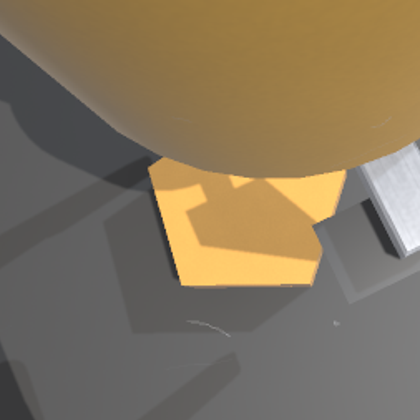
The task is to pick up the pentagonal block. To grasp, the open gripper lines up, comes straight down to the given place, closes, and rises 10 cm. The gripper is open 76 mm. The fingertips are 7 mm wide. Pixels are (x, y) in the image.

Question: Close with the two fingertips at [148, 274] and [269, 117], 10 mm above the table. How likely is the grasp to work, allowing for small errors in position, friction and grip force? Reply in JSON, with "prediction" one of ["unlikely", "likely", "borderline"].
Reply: {"prediction": "borderline"}
